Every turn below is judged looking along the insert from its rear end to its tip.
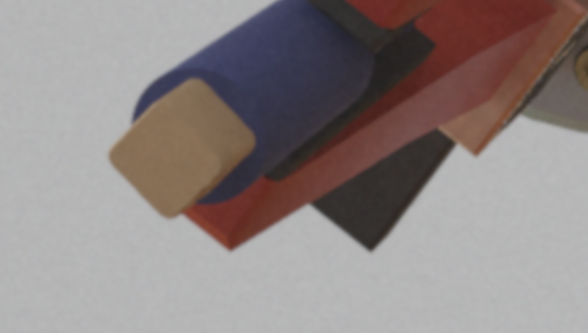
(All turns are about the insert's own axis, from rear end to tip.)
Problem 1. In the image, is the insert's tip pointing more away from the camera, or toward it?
Toward
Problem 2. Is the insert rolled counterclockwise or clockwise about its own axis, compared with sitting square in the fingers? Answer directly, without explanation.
Counterclockwise
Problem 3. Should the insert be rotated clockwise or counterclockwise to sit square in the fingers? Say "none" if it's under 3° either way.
Clockwise
